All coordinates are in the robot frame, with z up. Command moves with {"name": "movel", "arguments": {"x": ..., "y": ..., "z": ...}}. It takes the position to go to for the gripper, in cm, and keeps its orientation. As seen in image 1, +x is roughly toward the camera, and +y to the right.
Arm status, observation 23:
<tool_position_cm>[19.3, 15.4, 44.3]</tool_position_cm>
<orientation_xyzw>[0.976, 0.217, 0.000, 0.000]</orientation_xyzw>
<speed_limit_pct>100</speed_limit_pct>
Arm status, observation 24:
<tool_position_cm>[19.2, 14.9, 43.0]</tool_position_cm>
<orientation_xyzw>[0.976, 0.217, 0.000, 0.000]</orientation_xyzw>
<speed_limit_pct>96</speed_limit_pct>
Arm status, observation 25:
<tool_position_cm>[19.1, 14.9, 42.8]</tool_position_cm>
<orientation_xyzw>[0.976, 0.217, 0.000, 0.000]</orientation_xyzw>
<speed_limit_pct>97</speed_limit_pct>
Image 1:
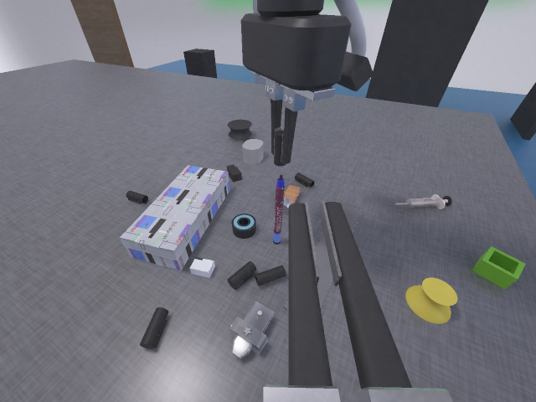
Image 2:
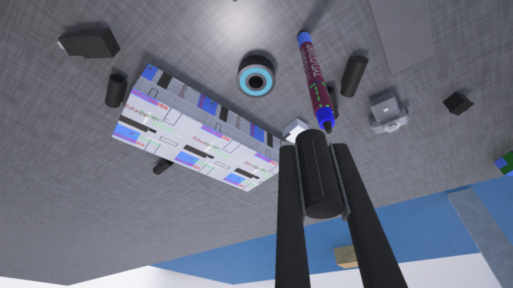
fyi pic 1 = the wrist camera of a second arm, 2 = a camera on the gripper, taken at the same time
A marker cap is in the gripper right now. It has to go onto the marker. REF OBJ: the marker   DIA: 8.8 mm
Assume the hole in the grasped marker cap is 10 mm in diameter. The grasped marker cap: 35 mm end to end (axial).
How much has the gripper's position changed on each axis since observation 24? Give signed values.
[-0.1, 0.0, -0.2]
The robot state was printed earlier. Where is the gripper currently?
[19.1, 14.9, 42.8]
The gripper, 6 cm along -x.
{"name": "movel", "arguments": {"x": 13.1, "y": 14.9, "z": 42.8}}
